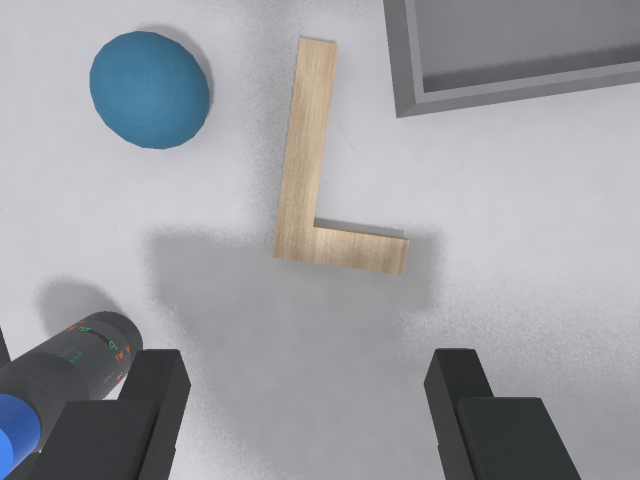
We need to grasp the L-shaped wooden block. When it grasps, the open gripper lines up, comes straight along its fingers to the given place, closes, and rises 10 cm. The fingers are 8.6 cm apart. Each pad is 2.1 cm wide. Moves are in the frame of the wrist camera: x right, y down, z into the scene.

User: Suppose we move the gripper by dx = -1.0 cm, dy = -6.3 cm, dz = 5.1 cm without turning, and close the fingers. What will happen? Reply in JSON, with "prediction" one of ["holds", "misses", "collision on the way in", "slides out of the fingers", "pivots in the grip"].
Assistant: {"prediction": "misses"}

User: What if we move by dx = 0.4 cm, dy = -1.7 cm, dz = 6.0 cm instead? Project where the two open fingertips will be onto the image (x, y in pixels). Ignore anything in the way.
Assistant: (235, 293) and (402, 293)

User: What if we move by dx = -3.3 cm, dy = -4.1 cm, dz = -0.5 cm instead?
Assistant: (85, 248) and (335, 249)
